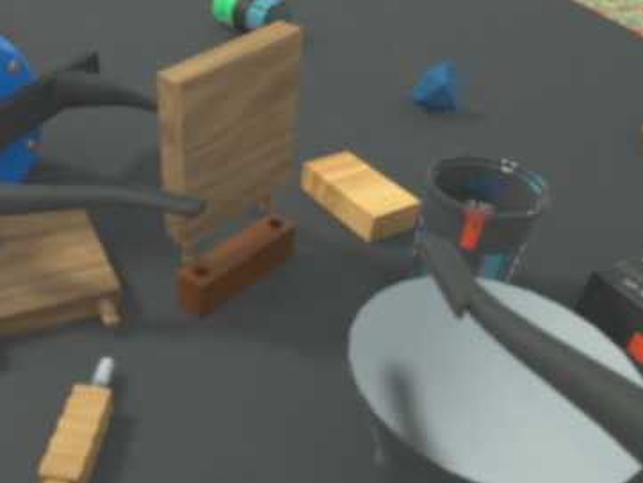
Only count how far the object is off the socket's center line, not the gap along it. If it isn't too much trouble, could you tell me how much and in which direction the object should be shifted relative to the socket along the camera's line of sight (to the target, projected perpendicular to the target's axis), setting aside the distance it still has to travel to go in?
5.1 mm toward the camera
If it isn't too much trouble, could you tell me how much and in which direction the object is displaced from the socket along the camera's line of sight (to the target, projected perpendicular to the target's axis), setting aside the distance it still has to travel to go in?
5.1 mm away from the camera
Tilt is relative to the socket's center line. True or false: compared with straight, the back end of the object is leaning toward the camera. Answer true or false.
true
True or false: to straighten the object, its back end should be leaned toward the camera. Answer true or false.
false
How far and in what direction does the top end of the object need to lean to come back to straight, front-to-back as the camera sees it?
3° away from the camera
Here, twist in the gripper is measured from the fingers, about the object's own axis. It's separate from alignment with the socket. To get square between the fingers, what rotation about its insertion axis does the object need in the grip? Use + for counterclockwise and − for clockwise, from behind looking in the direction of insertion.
20°
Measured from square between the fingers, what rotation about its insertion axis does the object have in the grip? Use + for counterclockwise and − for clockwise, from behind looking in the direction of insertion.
-20°
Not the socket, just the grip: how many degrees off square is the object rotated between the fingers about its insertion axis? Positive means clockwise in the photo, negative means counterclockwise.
20°
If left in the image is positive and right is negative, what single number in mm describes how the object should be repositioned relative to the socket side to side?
-3.6 mm
